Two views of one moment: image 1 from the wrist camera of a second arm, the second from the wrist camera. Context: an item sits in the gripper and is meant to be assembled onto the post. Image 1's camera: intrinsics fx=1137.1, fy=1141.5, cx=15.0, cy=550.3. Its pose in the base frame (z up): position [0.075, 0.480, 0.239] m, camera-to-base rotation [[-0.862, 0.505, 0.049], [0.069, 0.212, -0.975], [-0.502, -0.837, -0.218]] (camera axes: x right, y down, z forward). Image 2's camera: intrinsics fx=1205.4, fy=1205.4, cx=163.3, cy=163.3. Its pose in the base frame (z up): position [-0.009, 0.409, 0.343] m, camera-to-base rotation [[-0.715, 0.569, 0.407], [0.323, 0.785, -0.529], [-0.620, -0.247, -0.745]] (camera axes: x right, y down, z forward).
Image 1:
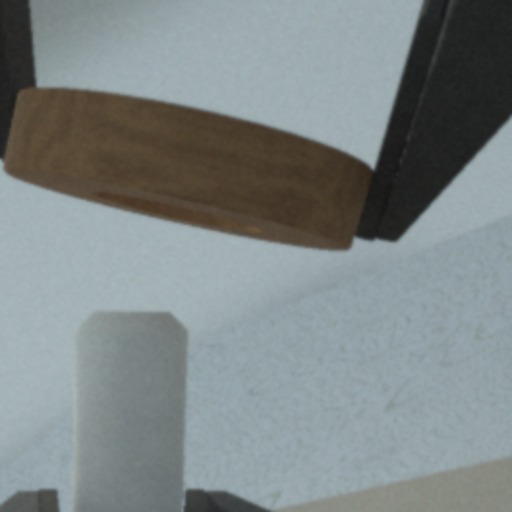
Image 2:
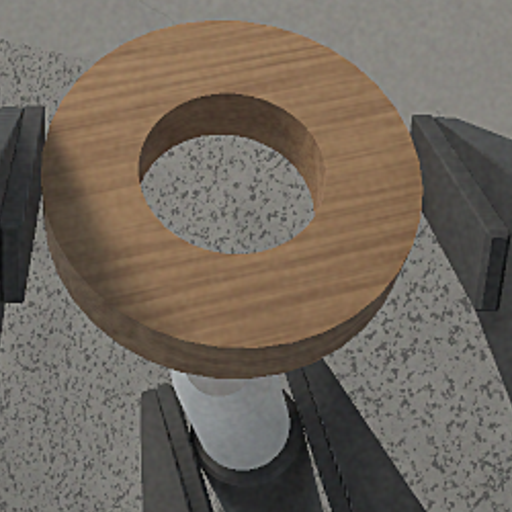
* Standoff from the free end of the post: 11.4 mm
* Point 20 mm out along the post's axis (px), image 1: (135, 117)
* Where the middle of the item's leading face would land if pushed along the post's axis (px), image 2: (237, 252)
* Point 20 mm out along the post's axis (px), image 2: (193, 292)
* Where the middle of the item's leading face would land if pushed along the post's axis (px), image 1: (171, 310)

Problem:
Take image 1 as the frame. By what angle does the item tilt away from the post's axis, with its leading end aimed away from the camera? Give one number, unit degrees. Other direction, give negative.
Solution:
0.6

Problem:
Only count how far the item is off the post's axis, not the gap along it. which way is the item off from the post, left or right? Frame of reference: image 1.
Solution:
right
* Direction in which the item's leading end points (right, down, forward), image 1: [-0.22, 0.95, 0.24]
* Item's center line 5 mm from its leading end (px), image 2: (229, 187)
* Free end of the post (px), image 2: (219, 362)
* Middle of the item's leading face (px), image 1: (174, 212)

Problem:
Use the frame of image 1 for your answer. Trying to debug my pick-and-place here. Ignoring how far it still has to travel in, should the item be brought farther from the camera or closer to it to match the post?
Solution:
Closer
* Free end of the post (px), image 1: (131, 311)
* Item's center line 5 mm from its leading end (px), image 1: (185, 168)
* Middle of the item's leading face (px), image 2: (225, 209)
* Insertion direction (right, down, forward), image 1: [0.00, 0.98, 0.21]
